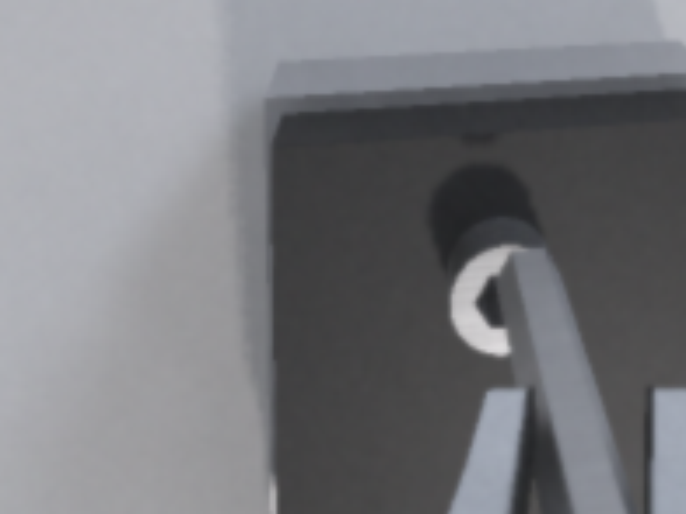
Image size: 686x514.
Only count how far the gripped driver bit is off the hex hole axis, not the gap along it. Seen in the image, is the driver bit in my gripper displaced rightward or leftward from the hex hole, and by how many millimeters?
Rightward, 3.1 mm
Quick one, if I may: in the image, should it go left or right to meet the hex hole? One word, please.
left
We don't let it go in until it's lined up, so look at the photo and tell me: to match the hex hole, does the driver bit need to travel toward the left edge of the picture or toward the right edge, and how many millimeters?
Toward the left edge, 3.1 mm
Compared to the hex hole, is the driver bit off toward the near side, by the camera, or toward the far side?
Toward the near side, 5.7 mm.
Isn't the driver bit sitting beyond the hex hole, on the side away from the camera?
No
